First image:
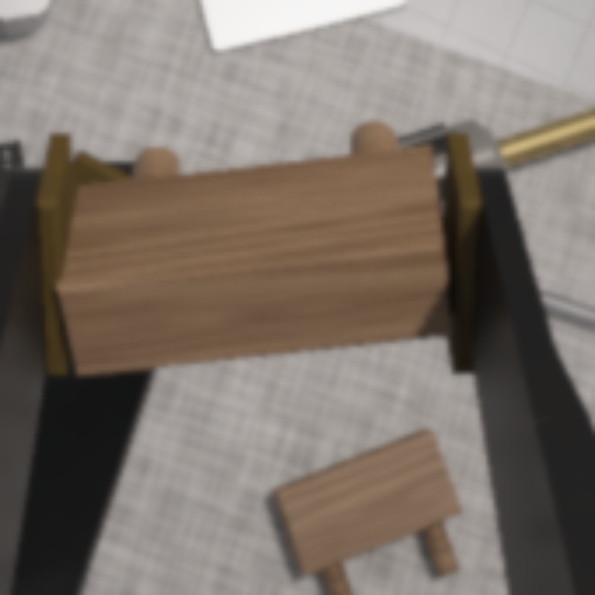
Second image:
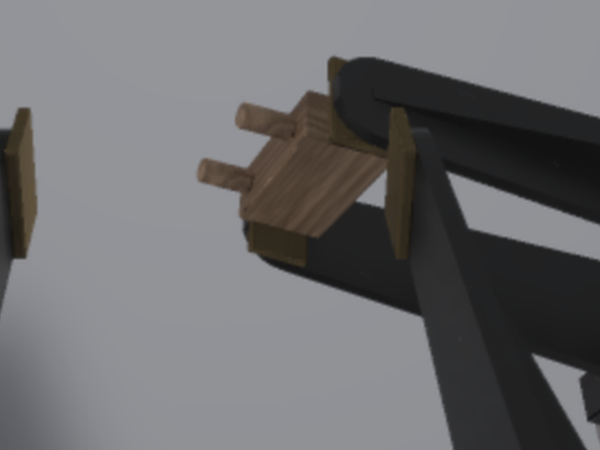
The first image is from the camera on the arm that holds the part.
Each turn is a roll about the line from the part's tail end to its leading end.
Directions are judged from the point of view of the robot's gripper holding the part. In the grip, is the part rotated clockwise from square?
No
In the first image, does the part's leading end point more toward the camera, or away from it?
Away
